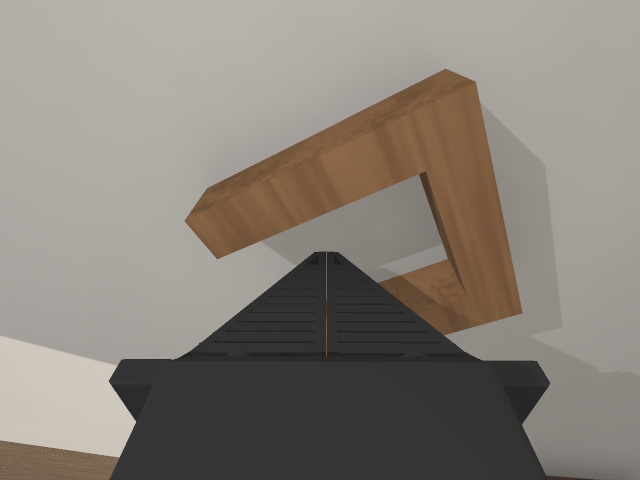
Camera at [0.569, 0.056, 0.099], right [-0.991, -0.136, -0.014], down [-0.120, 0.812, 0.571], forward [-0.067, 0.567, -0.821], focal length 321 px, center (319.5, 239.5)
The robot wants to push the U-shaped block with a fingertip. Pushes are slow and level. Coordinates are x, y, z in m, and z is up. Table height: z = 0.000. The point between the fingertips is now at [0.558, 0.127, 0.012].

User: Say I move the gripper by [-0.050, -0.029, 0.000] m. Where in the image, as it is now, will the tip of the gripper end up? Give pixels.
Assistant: [498, 210]

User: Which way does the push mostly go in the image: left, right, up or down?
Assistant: right

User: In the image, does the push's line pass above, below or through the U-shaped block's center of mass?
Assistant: Through it

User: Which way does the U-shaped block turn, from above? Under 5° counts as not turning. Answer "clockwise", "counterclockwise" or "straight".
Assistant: straight

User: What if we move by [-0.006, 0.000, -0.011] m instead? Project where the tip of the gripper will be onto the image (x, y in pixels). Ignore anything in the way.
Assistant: [342, 248]
